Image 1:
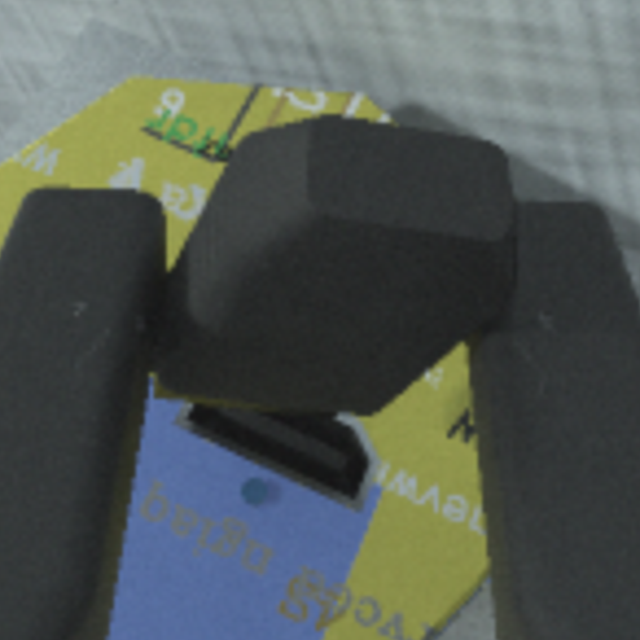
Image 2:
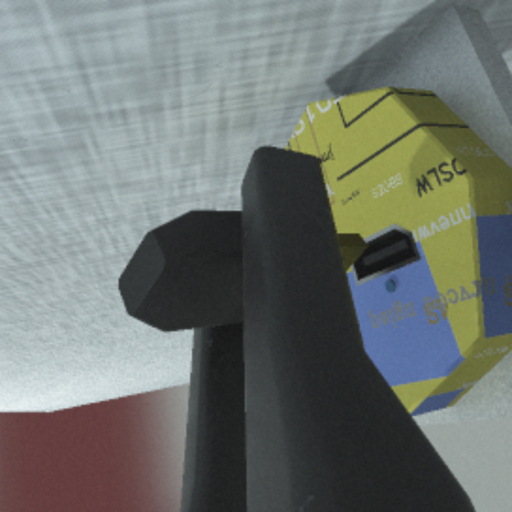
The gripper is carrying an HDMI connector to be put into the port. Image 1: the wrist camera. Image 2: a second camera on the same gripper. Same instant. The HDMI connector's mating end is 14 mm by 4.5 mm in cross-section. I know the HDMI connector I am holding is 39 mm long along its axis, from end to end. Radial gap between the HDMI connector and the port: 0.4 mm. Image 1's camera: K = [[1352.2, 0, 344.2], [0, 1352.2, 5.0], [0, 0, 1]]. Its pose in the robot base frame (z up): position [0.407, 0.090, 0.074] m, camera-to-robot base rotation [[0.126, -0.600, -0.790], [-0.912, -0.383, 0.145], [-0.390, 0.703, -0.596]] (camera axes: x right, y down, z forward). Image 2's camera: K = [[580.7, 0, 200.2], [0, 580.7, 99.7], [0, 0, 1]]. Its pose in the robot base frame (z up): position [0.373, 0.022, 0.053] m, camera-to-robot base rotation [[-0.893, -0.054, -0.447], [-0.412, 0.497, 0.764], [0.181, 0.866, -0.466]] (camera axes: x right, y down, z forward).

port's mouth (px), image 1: (283, 429)
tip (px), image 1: (245, 380)
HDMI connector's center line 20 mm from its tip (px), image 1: (315, 293)
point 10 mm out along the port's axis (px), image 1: (294, 382)
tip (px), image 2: (337, 262)
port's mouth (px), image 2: (380, 253)
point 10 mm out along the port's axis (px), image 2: (333, 257)
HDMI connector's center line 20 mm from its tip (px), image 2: (248, 267)
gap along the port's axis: 6 mm
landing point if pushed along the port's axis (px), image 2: (366, 260)
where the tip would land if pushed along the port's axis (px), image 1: (240, 411)
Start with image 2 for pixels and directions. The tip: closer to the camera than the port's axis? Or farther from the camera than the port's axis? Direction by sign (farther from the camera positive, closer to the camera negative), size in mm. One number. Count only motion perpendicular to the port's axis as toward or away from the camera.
+4
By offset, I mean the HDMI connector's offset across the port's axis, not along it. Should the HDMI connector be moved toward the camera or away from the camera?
toward the camera
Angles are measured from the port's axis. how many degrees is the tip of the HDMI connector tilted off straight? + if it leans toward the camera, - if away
-11°
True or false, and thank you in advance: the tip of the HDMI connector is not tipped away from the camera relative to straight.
False
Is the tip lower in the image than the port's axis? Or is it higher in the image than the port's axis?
lower
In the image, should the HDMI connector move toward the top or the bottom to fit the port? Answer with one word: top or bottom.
top
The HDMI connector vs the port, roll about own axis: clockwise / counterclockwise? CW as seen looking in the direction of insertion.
counterclockwise
